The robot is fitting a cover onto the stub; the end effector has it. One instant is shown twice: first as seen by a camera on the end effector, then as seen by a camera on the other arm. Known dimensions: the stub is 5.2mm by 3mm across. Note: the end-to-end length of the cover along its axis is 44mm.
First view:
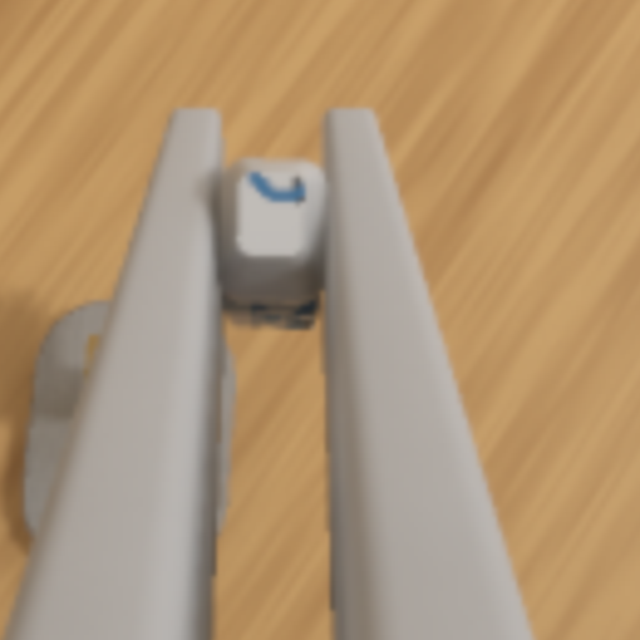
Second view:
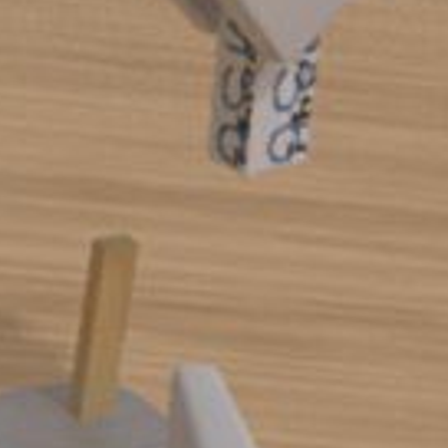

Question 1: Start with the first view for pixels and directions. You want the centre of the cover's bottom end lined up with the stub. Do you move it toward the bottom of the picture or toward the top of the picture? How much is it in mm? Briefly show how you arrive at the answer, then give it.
Leading end at [274, 272], stub at [101, 363]
Gap along the axis ≈ 16.0 mm
Pushed straight on, it lands at [273, 302]
Its miss has a component of 60.6 px toward the top of the picture
Scale that way ≈ 10.89 px/mm
Offset = 60.6 / 10.89 = 5.6 mm
So: Down, 5.6 mm

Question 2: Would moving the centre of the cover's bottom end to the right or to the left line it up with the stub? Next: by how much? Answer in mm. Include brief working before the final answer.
Leading end at [274, 272], stub at [101, 363]
Gap along the axis ≈ 16.0 mm
Pushed straight on, it lands at [273, 302]
Its miss has a component of 170.8 px to the right
Scale that way ≈ 10.84 px/mm
Offset = 170.8 / 10.84 = 15.8 mm
So: Left, 15.8 mm

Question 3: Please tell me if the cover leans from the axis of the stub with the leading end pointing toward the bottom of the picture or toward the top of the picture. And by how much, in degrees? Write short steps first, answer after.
Leading end at [274, 272]
30 mm back along its center line: [272, 236]
If it were straight, that would be at [277, 196]
The difference has a component of 39.8 px toward the bottom of the picture
At about 14.11 px/mm, that's 39.8 / 14.11 = 2.8 mm
Its tail end leans asin(2.8 / 30) = 5° that way, so its leading end points toward the top of the picture
So: Up, 5°

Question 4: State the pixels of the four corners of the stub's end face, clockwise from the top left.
[88, 333], [120, 336], [115, 393], [82, 391]

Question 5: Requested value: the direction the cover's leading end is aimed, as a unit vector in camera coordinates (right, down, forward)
[0.02, 0.22, 0.98]

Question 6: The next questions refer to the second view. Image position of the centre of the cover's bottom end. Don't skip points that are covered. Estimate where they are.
[255, 159]

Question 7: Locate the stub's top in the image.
[116, 240]

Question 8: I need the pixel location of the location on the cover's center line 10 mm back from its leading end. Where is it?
[263, 79]

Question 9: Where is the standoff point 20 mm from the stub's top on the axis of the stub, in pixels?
[139, 89]

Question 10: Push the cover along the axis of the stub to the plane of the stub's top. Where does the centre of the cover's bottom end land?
[232, 283]
